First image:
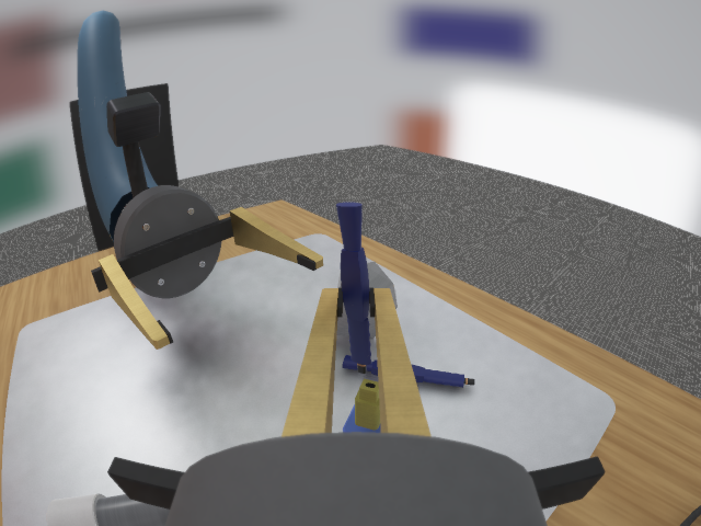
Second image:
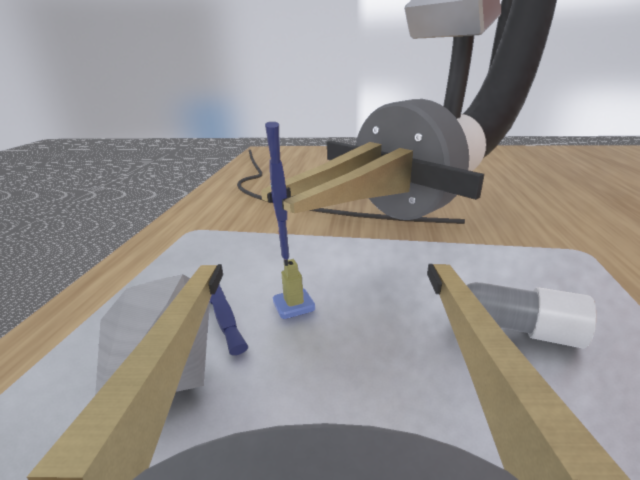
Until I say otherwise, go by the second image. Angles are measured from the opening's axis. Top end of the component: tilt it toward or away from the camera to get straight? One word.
away

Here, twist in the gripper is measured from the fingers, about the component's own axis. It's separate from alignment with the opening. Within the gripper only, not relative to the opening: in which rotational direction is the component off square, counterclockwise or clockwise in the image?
Clockwise

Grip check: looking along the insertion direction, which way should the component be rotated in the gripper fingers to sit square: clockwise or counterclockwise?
Counterclockwise

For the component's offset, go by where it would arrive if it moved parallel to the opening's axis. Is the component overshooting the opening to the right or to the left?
left

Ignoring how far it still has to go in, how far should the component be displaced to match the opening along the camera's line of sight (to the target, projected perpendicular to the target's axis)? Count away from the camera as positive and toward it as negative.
+7 mm
